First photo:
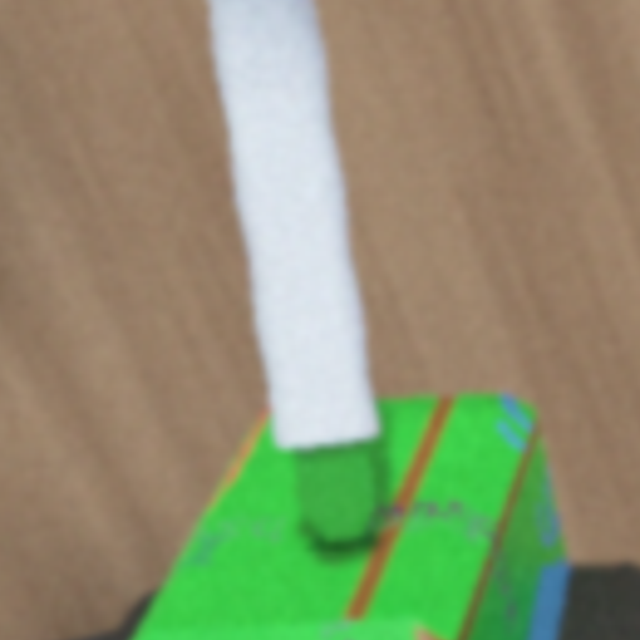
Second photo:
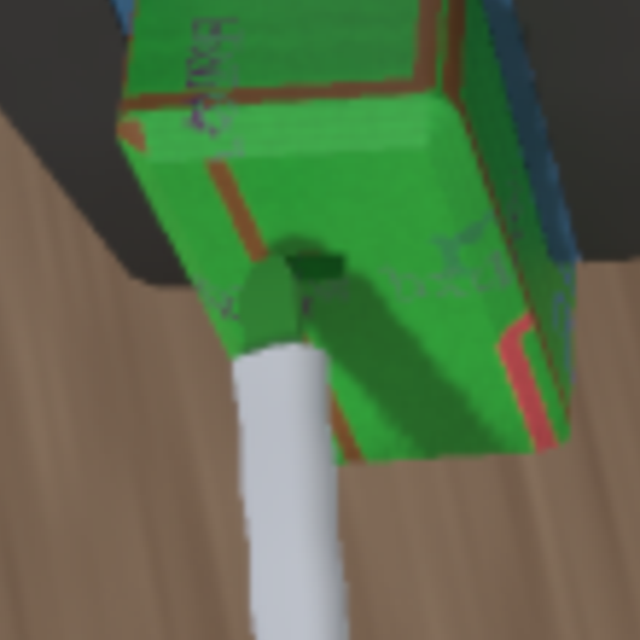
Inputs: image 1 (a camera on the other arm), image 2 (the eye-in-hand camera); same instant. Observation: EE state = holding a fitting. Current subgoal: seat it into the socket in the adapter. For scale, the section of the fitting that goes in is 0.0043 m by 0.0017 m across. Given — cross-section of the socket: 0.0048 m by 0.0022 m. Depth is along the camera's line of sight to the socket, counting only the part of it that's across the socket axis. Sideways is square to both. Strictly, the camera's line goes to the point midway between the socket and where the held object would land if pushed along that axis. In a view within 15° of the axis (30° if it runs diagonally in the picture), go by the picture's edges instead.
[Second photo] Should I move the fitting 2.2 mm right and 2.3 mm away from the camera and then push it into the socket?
No. Tilt the fitting's rear end 9° left and 20° toward the camera, pivoting on its tip. Turn it 25° clockwise, as seen from its rear end. Then make that move, and push it straight in.
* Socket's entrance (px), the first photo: (343, 540)
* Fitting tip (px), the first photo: (342, 537)
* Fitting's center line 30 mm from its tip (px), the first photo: (265, 25)
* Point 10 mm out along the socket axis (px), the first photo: (303, 400)
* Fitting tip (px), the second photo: (272, 259)
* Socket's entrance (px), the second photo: (311, 267)
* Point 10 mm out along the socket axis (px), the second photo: (299, 397)
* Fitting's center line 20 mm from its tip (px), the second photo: (298, 592)
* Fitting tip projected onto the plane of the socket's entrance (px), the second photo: (274, 232)
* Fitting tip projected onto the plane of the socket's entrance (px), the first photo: (351, 566)

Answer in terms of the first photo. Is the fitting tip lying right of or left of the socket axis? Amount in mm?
0.0 mm
